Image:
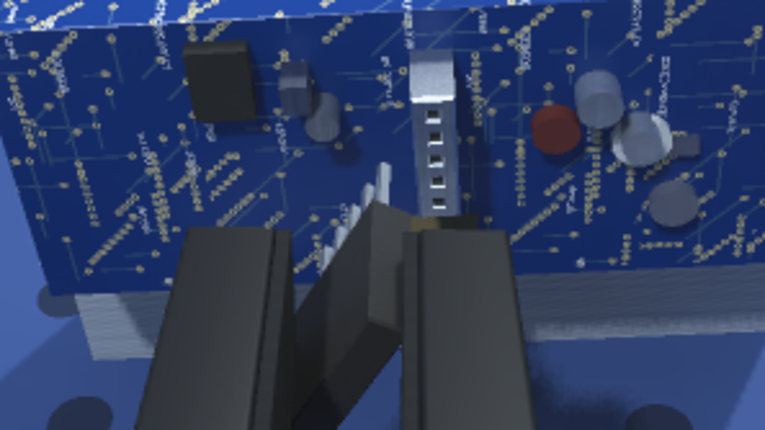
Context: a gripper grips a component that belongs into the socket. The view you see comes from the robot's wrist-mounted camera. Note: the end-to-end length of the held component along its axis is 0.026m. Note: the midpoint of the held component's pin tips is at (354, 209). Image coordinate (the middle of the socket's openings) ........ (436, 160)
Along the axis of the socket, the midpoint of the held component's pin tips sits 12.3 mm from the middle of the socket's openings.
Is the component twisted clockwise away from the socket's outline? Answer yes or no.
Yes
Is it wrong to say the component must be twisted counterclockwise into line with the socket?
No
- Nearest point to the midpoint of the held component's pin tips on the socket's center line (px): (439, 232)
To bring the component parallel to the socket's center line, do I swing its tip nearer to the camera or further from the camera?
Nearer
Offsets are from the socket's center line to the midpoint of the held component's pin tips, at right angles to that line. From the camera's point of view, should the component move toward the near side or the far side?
Toward the far side.
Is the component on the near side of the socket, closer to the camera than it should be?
Yes
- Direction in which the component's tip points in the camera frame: [0.01, -0.60, 0.80]
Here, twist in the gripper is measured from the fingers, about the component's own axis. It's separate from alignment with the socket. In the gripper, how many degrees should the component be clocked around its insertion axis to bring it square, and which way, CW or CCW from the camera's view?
27.1° CCW
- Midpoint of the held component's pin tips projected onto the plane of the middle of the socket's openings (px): (356, 137)
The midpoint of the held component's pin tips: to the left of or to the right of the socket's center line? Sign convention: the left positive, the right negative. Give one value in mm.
9.5
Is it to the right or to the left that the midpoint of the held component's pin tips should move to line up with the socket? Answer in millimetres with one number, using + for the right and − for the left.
9.5
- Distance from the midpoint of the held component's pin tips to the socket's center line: 10.2 mm
